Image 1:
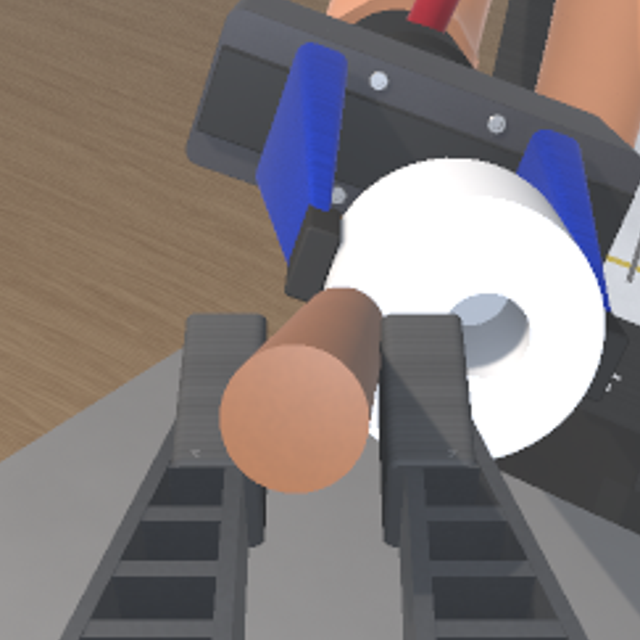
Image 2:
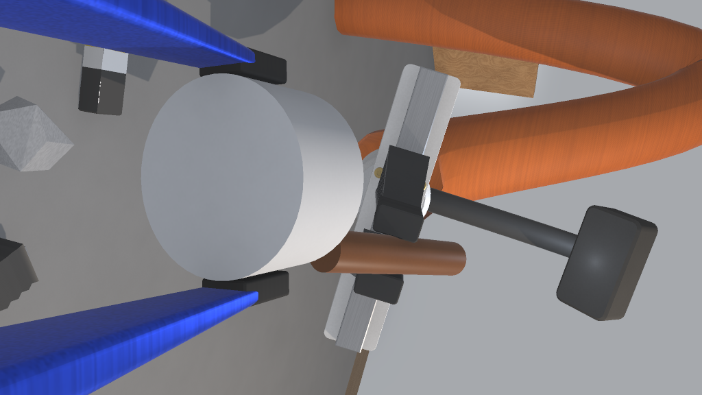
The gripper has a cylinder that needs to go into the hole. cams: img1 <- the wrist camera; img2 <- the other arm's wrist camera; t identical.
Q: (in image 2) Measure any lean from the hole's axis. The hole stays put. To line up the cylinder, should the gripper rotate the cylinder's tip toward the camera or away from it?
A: Rotate the tip 12° toward the camera.
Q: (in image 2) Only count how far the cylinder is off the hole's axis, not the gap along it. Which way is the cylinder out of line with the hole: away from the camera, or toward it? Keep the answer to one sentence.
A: It is out of line away from the camera.
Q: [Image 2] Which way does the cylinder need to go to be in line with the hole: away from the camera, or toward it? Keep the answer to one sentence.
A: It needs to go toward the camera.
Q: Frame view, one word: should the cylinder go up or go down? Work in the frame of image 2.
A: up
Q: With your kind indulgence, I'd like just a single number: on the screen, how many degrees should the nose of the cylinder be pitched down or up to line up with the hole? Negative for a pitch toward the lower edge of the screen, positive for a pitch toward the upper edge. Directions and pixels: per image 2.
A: -9°
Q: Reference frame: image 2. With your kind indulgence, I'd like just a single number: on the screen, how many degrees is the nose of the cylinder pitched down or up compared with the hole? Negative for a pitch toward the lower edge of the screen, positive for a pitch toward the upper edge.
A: +9°
